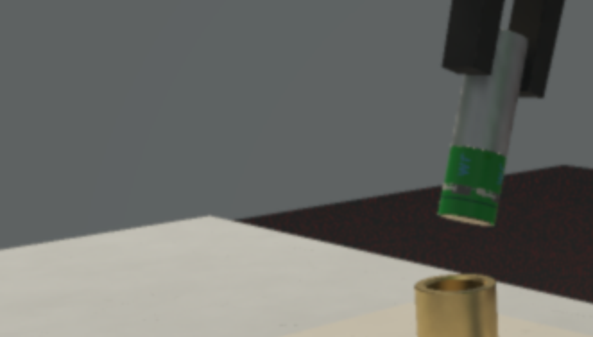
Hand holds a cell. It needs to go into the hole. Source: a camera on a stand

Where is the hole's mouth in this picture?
[455, 283]

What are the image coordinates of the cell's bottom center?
[466, 220]

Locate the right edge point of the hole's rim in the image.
[484, 282]

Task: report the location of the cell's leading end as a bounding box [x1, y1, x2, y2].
[438, 214, 494, 225]

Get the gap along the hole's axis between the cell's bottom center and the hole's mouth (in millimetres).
25.3 mm

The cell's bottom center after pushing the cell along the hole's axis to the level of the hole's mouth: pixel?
[469, 286]

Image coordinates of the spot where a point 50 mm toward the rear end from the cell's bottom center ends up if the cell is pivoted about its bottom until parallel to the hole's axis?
[459, 82]

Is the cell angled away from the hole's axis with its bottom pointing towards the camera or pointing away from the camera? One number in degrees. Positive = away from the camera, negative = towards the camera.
-15.7

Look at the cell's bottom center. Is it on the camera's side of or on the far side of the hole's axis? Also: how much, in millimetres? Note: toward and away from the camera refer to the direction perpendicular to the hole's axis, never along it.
Unclear from this view: probably between 17.0 mm to the camera's side and 4.0 mm to the camera's side. A closer look or another angle would help.

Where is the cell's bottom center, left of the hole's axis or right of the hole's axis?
right

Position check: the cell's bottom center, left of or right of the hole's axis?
right

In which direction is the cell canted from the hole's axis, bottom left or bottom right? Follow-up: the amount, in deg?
left, 13.2°
